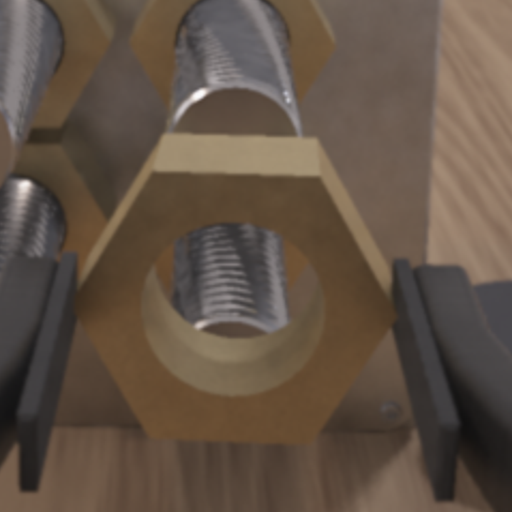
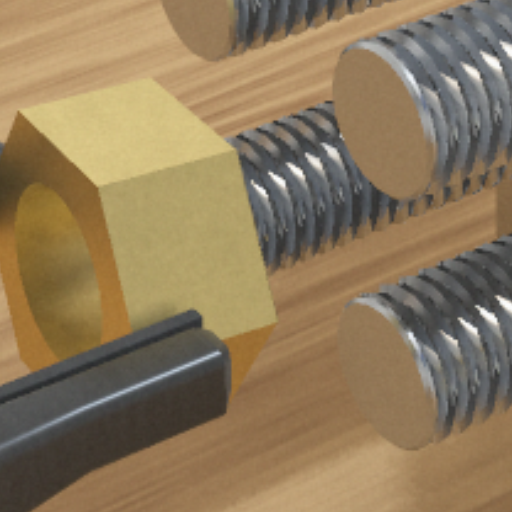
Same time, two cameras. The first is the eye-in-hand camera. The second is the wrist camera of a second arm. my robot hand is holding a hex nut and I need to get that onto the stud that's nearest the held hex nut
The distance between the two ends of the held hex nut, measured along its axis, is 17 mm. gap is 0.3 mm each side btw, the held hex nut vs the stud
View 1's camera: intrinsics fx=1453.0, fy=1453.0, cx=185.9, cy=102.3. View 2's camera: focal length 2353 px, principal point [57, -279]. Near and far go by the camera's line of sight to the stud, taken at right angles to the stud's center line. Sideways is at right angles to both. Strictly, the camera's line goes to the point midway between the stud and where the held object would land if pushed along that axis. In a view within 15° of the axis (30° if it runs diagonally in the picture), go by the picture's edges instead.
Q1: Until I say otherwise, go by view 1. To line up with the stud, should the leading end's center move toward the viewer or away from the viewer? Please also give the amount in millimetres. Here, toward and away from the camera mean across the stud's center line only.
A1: Toward, 5.7 mm
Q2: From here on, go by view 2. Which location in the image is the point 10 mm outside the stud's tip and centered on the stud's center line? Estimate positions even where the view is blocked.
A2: [308, 148]
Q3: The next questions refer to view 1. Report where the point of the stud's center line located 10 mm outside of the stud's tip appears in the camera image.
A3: [235, 173]
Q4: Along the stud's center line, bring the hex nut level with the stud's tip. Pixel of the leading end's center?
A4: [235, 187]
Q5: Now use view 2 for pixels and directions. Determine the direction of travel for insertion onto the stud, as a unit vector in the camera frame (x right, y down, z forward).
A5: [0.87, -0.22, 0.45]
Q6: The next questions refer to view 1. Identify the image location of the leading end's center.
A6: [237, 260]
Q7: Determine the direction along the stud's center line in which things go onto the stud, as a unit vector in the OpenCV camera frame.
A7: [0.03, -0.29, 0.96]
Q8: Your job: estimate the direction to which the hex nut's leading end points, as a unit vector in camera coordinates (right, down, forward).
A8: [0.06, -0.22, 0.97]
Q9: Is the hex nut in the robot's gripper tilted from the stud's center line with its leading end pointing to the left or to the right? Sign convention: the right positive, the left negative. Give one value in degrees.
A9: 2
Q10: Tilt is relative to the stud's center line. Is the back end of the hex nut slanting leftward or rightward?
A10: It slants leftward.
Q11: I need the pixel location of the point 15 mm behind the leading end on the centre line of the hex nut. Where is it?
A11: [233, 304]
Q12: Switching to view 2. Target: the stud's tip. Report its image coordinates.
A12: [378, 122]
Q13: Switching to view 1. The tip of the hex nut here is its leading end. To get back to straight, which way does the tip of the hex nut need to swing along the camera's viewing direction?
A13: Toward the camera
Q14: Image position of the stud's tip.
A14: [234, 149]
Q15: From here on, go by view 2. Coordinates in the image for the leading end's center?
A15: [191, 238]
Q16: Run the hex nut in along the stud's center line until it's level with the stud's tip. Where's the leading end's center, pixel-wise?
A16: [380, 165]
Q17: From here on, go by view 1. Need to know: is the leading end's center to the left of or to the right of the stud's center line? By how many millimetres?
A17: Right, 0.1 mm
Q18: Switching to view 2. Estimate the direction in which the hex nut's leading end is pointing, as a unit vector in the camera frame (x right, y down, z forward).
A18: [0.89, -0.15, 0.43]
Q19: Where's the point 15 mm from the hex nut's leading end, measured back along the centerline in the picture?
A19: [73, 272]
